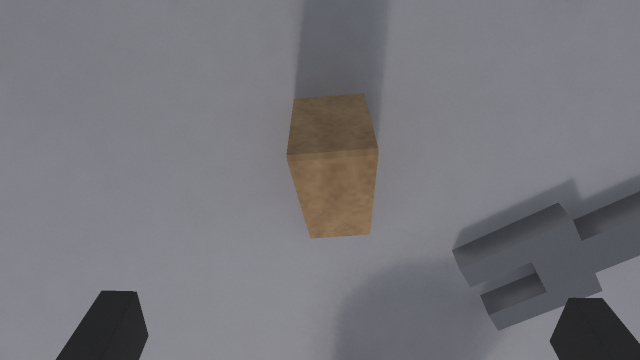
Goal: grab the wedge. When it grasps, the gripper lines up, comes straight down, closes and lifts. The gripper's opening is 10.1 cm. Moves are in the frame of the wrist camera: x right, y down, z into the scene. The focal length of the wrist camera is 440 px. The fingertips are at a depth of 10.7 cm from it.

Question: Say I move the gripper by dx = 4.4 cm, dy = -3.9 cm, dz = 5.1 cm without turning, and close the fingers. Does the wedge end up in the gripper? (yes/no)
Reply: no

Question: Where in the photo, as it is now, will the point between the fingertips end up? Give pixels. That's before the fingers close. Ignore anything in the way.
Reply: (464, 164)

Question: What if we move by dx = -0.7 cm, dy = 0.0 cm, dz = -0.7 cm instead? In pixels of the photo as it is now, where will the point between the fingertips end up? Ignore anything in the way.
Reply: (324, 326)

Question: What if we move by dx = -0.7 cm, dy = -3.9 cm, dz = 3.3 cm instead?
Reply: (323, 162)
